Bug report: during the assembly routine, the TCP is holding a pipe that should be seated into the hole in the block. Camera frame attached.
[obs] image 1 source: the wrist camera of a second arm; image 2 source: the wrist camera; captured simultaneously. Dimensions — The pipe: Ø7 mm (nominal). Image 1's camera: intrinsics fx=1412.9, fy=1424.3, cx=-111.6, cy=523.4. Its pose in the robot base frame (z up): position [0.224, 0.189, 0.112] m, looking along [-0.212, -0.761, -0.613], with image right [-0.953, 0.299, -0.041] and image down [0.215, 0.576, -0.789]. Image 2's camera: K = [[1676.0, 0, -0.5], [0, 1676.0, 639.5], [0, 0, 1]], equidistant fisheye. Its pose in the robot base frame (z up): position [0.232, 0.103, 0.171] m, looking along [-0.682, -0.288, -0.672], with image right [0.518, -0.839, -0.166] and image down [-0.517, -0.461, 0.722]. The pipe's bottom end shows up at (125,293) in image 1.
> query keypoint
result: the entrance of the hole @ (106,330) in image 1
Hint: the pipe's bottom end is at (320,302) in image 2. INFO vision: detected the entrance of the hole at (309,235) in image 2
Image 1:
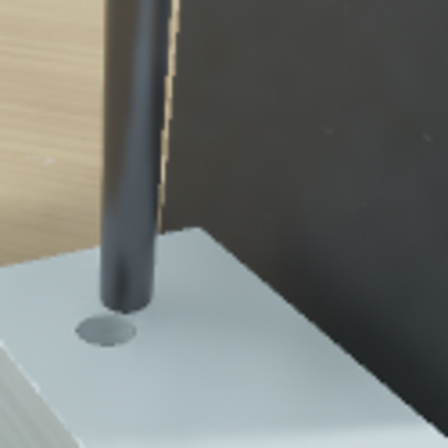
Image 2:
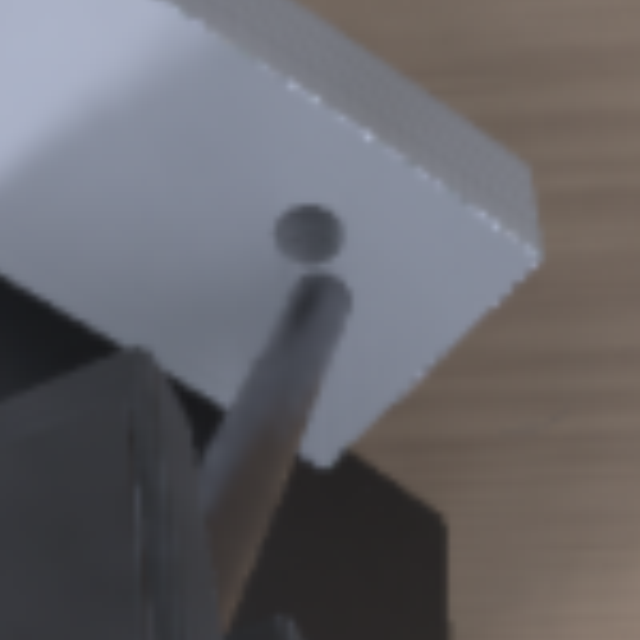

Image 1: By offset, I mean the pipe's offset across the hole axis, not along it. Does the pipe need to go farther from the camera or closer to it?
Closer to the camera, by 7.6 mm.
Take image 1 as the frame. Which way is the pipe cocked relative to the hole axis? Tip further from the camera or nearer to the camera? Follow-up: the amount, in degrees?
Further, 18°
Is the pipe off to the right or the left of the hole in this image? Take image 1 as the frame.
The right
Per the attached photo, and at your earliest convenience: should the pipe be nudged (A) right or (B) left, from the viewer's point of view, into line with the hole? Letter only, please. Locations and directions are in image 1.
B
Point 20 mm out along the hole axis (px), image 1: (115,182)
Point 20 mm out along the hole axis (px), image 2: (304,346)
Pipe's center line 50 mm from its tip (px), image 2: (237,486)
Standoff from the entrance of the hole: 1.3 mm
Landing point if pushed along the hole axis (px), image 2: (320,296)
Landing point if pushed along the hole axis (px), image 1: (125,302)
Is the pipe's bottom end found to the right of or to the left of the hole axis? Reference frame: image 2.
Right
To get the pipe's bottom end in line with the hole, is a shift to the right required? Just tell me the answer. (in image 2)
No
